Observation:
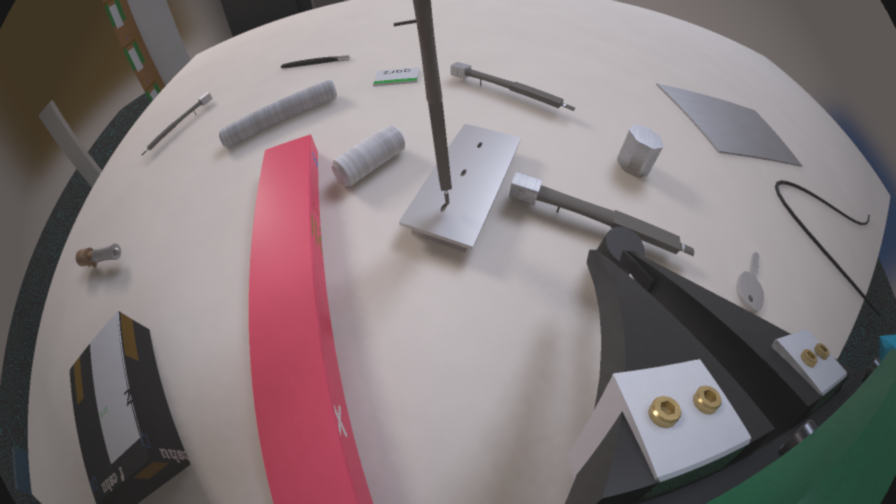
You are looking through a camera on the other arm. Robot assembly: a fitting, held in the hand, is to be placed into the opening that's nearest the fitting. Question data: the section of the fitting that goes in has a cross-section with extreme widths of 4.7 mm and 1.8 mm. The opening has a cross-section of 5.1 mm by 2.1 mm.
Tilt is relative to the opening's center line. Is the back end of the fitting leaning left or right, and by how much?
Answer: Left, 3°

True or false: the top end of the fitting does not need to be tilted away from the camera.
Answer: True

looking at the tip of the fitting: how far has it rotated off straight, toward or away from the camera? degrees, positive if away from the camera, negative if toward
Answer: -3°

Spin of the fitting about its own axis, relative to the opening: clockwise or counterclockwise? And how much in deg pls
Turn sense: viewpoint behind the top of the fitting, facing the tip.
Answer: 31° counterclockwise

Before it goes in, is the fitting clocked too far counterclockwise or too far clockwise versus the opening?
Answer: counterclockwise
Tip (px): x=447, y=200
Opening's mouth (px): x=443, y=207
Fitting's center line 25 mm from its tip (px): x=440, y=147
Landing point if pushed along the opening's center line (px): x=447, y=208
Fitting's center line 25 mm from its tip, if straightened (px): x=445, y=149
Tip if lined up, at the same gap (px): x=443, y=199
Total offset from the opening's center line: 0.002 m
